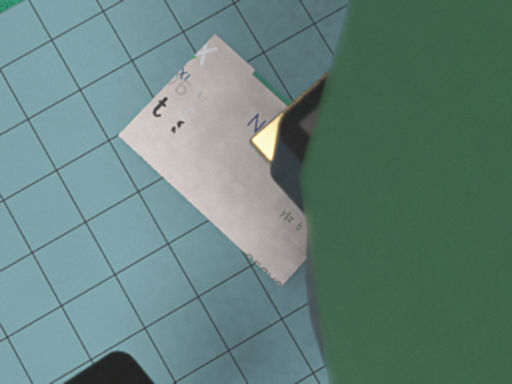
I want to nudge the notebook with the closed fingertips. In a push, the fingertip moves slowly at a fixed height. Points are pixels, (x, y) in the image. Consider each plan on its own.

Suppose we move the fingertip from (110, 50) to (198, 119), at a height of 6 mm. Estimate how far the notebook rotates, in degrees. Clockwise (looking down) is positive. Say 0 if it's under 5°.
0

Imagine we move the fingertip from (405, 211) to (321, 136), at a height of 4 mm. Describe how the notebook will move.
It slides, and turns counterclockwise by about 20° (seen from above).

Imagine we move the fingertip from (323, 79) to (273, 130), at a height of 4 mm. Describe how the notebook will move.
It slides along with almost no turn.

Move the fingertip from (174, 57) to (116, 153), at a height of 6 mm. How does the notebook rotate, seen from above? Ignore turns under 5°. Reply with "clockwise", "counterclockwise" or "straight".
counterclockwise

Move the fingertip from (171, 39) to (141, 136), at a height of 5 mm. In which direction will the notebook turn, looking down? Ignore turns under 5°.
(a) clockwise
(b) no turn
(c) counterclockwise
c

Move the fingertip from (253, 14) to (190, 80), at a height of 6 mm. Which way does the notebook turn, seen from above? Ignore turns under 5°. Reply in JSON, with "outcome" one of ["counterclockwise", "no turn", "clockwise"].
{"outcome": "counterclockwise"}
